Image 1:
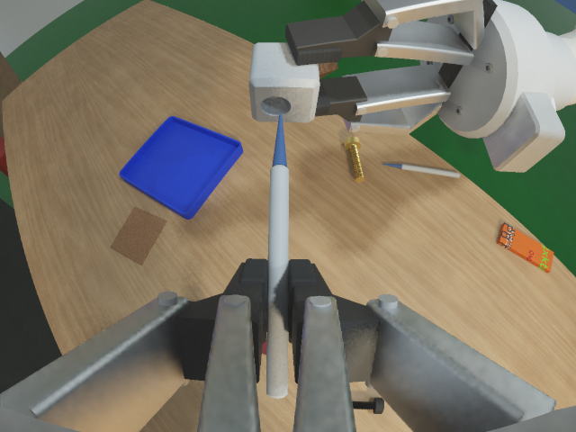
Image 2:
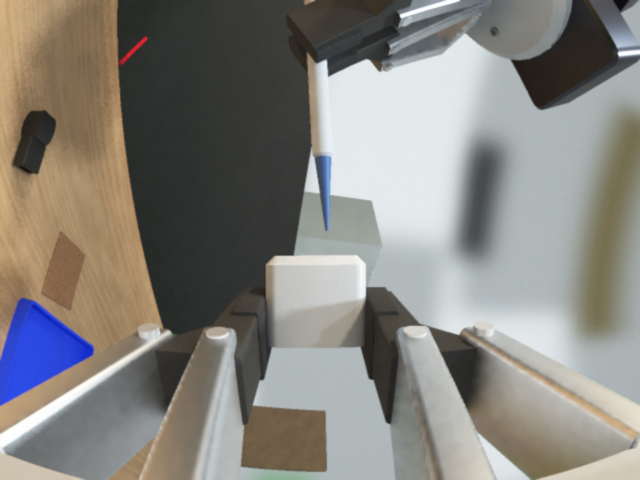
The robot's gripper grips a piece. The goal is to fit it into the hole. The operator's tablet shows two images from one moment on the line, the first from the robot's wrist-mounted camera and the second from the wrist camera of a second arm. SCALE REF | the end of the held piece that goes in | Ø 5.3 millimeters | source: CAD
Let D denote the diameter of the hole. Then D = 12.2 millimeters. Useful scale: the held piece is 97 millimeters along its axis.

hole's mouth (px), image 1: [275, 106]
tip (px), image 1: [280, 114]
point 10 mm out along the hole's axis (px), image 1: [275, 126]
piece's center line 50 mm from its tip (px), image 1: [278, 245]
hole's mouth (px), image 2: [313, 256]
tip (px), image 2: [327, 230]
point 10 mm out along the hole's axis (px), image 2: [313, 223]
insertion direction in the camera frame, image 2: [0.01, 1.00, -0.05]
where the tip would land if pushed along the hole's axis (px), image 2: [327, 255]
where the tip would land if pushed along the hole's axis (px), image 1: [281, 99]
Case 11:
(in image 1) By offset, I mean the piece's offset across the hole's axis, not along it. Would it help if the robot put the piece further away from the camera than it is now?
Yes
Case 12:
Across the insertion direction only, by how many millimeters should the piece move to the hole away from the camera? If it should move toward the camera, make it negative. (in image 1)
+4.2 mm
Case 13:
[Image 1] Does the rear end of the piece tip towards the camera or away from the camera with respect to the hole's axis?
away
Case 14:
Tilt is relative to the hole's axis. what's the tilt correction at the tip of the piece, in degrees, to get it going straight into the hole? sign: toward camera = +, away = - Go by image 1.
-3°
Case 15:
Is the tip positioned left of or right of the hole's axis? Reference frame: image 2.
right
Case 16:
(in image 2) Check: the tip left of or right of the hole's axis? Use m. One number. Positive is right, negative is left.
0.0042
